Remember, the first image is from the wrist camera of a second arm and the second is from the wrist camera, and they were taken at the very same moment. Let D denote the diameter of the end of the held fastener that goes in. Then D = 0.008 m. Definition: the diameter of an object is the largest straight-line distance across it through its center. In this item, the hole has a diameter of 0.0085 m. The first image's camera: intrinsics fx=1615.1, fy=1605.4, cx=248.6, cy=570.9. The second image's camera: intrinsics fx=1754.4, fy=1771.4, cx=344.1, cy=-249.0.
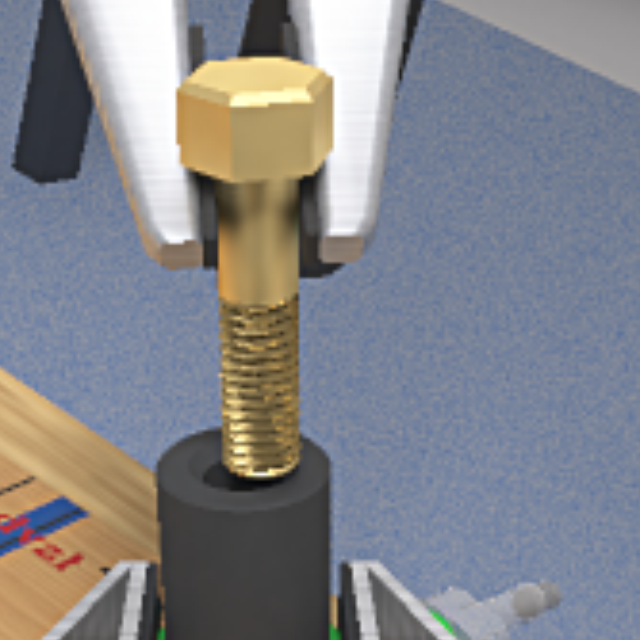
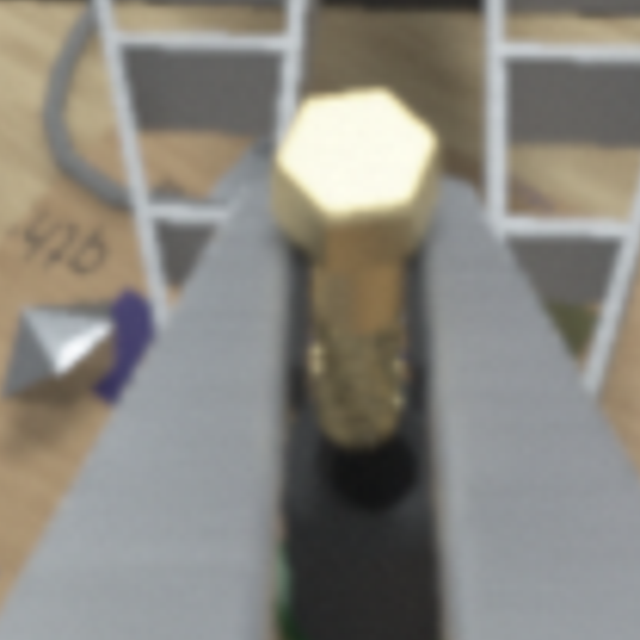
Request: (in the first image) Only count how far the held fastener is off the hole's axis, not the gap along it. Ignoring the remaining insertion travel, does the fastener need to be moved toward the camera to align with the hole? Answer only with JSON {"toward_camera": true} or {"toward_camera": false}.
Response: {"toward_camera": false}
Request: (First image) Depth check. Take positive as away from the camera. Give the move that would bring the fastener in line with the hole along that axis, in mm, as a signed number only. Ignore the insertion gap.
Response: +4
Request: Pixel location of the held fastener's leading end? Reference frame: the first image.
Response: (261, 460)
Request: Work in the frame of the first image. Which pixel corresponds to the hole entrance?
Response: (243, 463)
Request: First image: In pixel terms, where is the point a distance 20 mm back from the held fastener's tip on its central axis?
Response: (258, 274)
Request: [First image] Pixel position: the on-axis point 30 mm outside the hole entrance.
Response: (236, 184)
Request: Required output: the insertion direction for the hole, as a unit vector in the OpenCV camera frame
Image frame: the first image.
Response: [0.02, 0.84, 0.54]
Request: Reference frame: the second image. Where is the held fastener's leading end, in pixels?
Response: (357, 409)
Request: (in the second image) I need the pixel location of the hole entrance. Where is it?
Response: (375, 460)
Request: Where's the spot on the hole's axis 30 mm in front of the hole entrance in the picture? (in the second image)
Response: (376, 271)
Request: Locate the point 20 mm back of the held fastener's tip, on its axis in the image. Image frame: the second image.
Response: (357, 285)
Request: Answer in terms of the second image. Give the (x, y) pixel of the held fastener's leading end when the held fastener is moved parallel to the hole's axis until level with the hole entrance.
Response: (357, 423)
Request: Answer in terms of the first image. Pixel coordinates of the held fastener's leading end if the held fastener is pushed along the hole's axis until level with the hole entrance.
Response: (261, 480)
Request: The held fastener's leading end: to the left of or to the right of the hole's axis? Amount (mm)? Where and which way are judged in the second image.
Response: 2 mm left
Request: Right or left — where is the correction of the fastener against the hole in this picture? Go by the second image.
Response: Right
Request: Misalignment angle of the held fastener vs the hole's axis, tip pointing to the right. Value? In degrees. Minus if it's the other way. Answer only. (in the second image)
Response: 0
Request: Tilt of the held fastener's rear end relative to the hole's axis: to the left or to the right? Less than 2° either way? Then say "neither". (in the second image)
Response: neither
